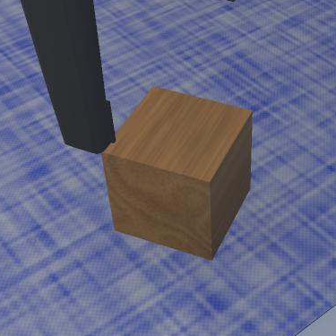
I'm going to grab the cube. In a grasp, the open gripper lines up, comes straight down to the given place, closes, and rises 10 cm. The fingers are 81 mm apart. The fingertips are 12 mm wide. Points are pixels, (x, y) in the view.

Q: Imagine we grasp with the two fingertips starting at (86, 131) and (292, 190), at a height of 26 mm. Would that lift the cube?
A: Yes
